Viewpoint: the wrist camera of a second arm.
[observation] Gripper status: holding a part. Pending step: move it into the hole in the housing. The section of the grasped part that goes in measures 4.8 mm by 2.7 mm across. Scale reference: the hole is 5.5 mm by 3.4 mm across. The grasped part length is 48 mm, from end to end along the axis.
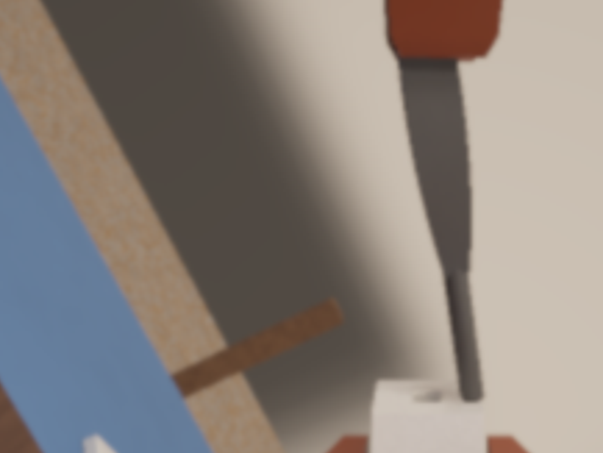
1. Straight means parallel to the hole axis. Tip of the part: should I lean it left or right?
Left.
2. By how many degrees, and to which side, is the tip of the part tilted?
8° to the right
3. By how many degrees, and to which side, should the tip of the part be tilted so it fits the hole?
8° to the left
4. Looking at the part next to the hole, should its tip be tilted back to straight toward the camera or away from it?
Its tip should be tilted back toward the camera.
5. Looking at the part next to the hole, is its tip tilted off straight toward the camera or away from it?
Its tip is tilted off away from the camera.
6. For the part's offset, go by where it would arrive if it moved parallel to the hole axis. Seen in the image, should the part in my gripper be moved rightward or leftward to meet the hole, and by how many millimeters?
Leftward, 5 mm
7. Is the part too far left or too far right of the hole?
right
